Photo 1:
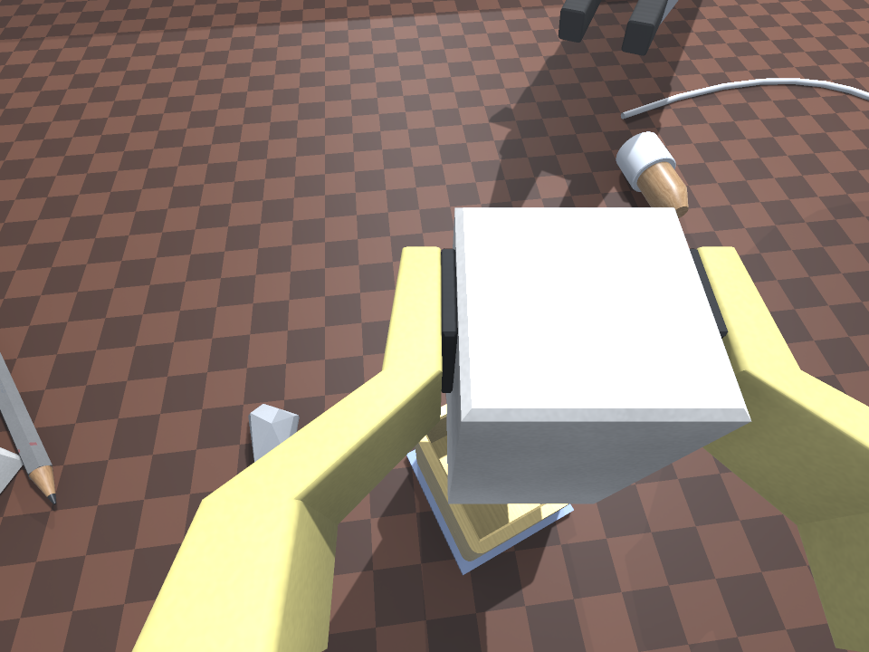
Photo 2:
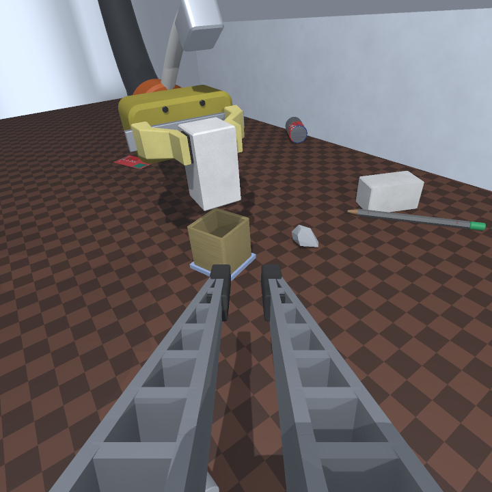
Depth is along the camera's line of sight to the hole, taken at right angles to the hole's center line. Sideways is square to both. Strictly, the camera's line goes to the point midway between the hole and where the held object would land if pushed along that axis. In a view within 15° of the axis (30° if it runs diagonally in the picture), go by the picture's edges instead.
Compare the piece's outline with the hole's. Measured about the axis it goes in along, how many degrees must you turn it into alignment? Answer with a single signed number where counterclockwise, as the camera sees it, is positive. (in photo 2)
+27 degrees
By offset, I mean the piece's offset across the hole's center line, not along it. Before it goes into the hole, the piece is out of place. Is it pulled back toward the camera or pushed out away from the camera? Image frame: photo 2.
Pushed out
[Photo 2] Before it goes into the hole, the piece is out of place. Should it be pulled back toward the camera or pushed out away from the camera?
Pulled back
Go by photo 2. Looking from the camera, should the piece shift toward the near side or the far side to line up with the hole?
Near side
